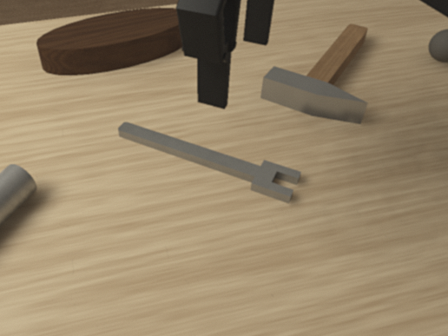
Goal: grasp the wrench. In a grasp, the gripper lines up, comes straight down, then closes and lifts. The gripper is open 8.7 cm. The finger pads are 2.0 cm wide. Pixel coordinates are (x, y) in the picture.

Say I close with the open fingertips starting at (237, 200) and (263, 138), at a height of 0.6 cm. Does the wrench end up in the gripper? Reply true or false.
true
